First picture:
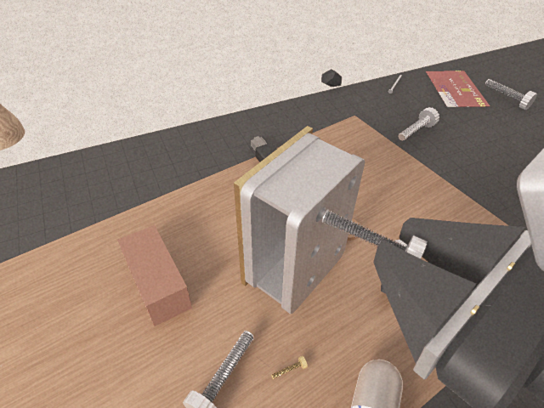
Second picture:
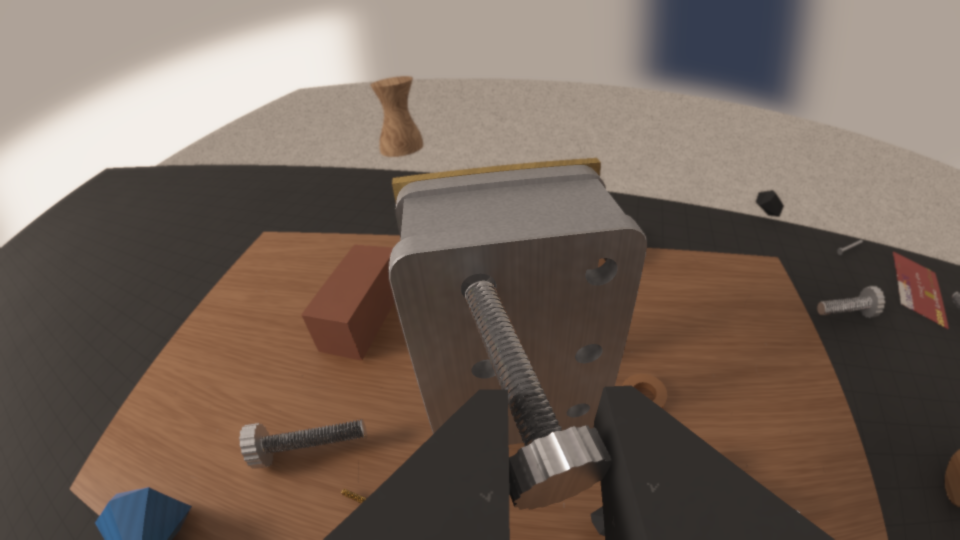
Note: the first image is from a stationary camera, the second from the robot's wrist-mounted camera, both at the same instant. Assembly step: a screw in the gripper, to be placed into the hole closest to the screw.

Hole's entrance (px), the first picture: (320, 214)
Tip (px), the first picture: (324, 215)
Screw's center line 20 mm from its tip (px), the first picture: (359, 231)
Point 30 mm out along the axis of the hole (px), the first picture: (368, 242)
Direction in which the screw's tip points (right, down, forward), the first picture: [-0.87, -0.40, 0.28]
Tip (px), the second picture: (479, 291)
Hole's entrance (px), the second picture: (478, 287)
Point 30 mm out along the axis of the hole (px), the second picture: (494, 381)
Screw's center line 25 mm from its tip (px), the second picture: (513, 370)
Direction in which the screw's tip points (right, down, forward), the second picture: [-0.29, -0.62, 0.73]
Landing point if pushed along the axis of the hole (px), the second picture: (478, 285)
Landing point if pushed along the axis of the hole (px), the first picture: (320, 213)

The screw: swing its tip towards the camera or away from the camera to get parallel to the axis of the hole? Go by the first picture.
Away

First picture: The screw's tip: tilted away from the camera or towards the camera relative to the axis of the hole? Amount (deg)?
9.2 degrees towards

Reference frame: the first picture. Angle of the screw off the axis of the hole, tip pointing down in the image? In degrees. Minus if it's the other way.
5.5

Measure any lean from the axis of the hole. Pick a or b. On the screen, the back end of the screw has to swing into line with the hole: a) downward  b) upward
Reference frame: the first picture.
a

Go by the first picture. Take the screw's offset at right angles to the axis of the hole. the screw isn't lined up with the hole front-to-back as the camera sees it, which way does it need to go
back, away from the camera

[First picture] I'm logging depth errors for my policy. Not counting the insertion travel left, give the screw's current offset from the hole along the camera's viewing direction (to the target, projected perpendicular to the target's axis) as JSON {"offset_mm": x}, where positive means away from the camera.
{"offset_mm": -1}

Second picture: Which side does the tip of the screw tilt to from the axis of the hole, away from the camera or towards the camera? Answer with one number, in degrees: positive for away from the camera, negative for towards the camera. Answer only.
-4.3

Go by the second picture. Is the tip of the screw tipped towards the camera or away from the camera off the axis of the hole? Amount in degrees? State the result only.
4.3 degrees towards

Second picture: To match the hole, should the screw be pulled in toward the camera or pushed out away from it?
Pushed out

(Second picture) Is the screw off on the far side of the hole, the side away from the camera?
No
